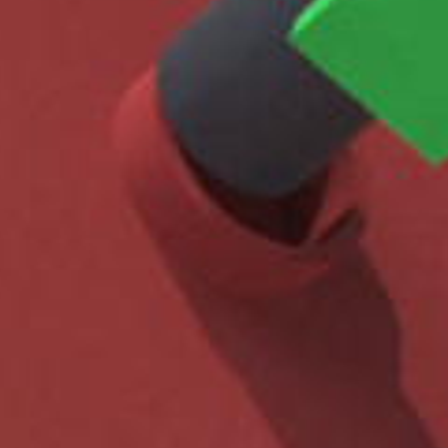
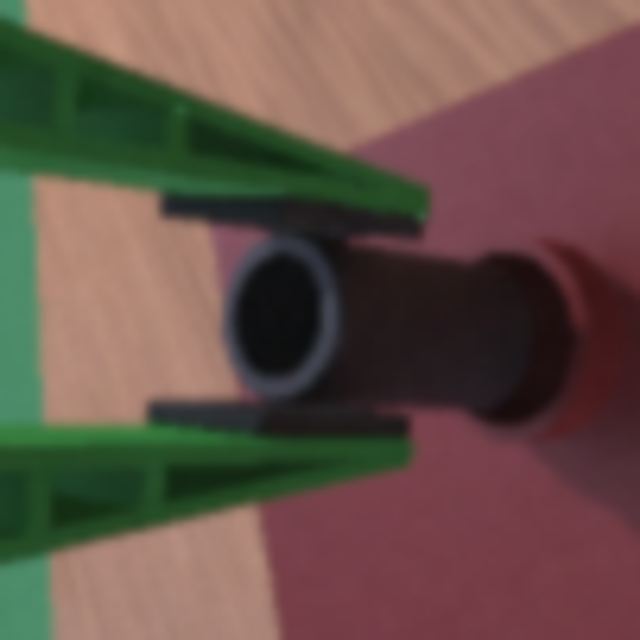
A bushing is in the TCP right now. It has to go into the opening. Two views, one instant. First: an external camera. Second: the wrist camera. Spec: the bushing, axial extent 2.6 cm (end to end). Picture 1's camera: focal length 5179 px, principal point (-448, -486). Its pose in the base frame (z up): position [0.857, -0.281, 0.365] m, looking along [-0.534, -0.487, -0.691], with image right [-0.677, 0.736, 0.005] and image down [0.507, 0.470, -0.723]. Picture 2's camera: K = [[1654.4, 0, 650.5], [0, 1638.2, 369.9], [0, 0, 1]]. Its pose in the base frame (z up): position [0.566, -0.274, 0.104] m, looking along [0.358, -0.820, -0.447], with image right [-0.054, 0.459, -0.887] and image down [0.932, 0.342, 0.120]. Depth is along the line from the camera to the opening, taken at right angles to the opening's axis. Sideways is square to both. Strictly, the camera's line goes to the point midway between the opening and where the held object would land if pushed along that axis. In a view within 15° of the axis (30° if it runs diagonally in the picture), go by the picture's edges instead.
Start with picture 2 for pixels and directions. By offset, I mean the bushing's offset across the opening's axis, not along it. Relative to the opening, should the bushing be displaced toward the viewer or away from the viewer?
Toward the viewer

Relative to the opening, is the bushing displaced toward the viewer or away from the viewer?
Away from the viewer

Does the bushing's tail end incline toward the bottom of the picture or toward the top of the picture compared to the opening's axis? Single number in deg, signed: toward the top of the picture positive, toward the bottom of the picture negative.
+4

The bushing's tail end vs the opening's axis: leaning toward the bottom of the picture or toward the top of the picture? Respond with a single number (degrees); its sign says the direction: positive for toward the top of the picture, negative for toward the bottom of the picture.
+4
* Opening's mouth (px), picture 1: (264, 145)
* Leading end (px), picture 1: (234, 112)
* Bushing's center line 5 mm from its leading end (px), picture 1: (271, 79)
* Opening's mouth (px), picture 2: (503, 339)
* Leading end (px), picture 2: (472, 337)
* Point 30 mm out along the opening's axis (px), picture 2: (277, 335)
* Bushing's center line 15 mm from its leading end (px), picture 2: (367, 325)
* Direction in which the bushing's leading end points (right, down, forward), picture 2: [0.56, 0.06, 0.82]
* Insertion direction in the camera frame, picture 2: [0.57, -0.01, 0.82]
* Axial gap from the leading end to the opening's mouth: 1 mm
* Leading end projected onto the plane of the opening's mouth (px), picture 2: (476, 337)
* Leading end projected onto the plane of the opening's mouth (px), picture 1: (229, 116)
